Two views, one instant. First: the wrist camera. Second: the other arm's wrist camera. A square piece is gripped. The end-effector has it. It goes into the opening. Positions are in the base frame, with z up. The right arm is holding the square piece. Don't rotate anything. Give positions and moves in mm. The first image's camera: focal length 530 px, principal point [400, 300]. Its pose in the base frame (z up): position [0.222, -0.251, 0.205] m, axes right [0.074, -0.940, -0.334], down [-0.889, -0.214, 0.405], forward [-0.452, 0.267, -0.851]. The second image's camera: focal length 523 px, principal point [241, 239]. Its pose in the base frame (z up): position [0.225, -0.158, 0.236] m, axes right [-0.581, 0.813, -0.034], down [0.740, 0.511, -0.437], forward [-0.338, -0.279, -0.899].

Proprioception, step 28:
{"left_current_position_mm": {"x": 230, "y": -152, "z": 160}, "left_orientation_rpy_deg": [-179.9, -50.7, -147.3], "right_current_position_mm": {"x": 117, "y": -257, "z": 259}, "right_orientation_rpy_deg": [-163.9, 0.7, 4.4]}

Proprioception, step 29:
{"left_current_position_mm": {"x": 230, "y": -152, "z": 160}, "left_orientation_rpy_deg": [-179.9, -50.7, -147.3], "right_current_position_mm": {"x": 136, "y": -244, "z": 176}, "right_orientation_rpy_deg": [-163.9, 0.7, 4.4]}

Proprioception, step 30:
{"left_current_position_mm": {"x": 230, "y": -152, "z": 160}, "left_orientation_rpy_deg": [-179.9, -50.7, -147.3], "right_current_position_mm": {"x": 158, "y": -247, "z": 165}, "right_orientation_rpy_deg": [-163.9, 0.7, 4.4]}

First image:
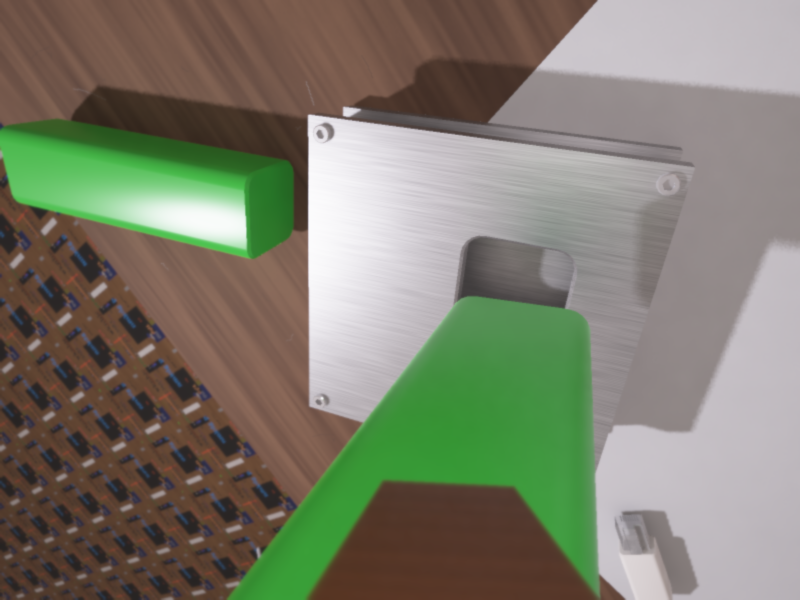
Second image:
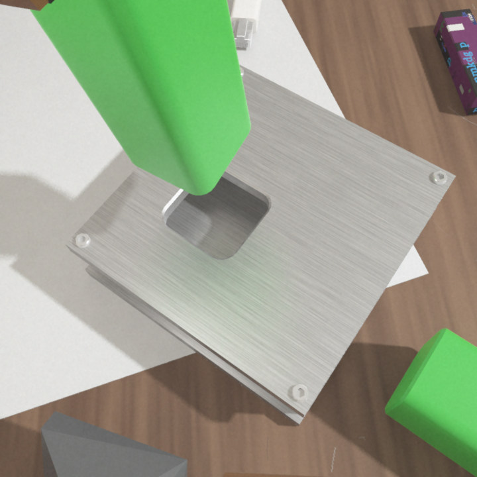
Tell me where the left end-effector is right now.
{"x": 230, "y": -152, "z": 160}
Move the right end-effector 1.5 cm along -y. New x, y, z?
{"x": 158, "y": -262, "z": 165}
